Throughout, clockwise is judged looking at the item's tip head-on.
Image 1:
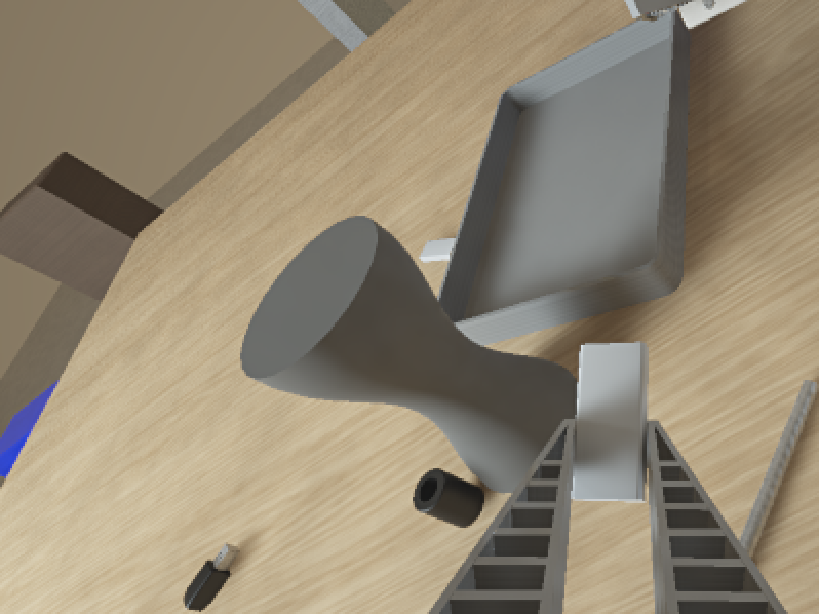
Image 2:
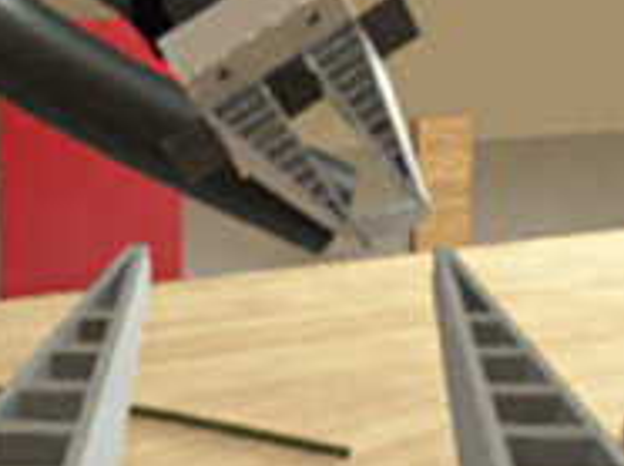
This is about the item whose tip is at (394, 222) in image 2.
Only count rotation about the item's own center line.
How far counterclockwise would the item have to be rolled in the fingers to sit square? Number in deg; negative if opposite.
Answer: +15

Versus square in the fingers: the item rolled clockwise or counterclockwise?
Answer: clockwise
